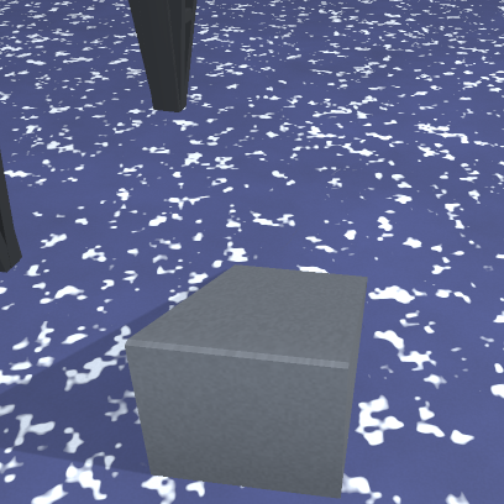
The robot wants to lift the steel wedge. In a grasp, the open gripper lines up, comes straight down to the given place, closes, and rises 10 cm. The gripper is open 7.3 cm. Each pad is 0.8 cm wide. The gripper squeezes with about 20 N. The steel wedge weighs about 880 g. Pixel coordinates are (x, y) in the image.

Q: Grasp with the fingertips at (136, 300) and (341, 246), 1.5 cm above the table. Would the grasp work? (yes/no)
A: no
